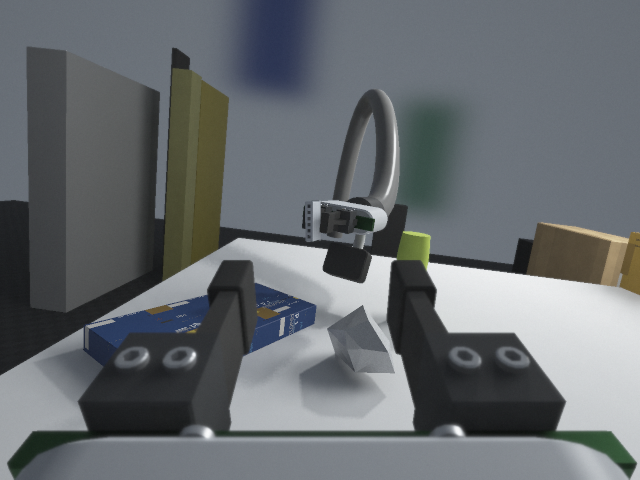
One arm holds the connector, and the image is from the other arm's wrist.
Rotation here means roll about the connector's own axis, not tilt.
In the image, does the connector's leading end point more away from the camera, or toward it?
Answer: toward
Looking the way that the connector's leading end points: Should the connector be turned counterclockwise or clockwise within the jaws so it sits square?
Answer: counterclockwise
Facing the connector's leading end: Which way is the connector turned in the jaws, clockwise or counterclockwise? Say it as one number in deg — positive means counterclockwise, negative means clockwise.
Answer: 8
